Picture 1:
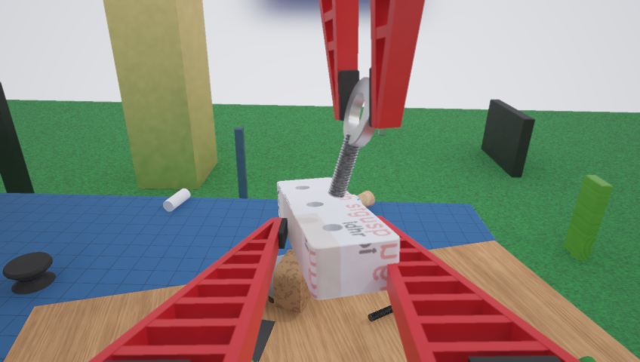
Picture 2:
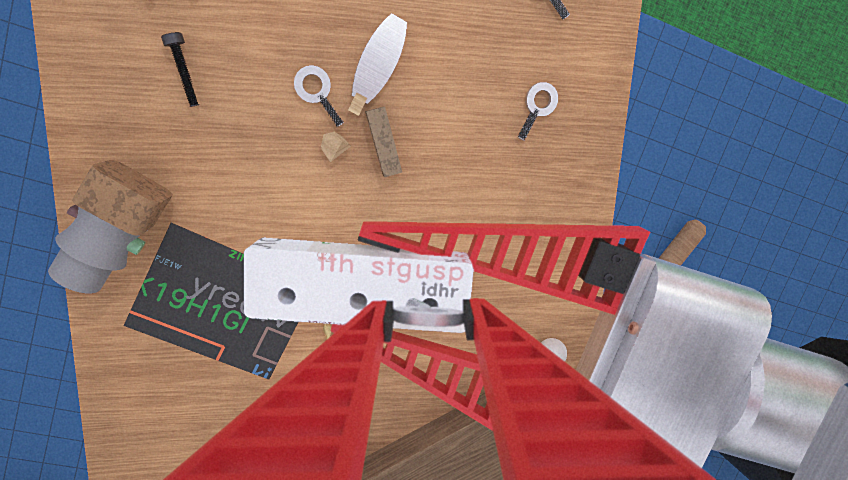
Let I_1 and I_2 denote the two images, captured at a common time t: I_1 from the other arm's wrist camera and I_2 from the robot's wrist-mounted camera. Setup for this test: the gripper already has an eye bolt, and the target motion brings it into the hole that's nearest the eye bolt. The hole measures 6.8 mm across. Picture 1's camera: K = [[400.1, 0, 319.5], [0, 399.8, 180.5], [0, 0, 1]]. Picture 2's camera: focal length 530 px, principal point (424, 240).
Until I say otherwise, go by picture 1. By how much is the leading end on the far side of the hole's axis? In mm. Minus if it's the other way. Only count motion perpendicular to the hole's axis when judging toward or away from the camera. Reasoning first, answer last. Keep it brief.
Picture 1: leading end at (335, 195), hole at (332, 227)
Picture 2: leading end at (413, 306), hole at (429, 306)
Let g be the gap along the axis, d the offset away from picture 1's camera, and s the offset to the right in picture 1
s ≈ 1.3 mm
In picture 1 it looks 10.8 mm out along the axis: 0.94 g + 0.35 d = 10.8
In picture 2 it looks -5.9 mm across the axis (right is positive): -0.94 d + 0.35 s = -5.9
Solving: g = 9.0 mm, d = 6.8 mm
Final answer: +6.8

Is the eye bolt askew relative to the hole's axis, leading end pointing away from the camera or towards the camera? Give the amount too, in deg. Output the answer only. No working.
Away, 5°

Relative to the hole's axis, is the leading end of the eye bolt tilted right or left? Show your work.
Leading end at (335, 195)
30 mm back along its center line: (362, 108)
If it were straight, that would be at (334, 104)
The difference has a component of 27.7 px right
At about 3.18 px/mm, that's 27.7 / 3.18 = 8.7 mm
Its rear end leans asin(8.7 / 30) = 17° that way, so its leading end points left
Final answer: Left
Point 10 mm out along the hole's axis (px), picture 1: (331, 197)
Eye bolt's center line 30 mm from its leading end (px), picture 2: (429, 316)
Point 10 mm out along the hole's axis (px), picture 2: (429, 316)
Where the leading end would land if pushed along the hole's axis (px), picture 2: (413, 297)
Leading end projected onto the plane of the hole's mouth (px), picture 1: (336, 220)

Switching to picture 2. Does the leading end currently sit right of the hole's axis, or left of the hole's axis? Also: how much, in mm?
Left, 6.0 mm
